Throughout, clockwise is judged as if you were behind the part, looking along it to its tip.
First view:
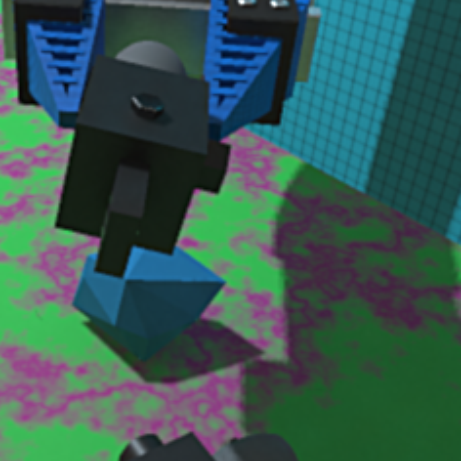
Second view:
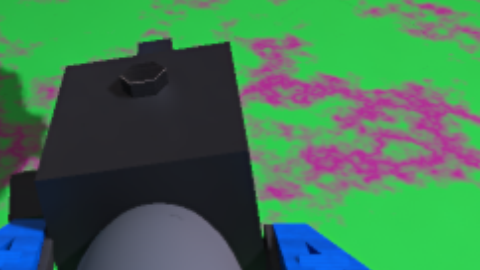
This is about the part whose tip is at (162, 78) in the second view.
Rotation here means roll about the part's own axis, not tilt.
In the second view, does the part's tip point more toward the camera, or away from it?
away
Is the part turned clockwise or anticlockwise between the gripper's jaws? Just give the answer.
anticlockwise
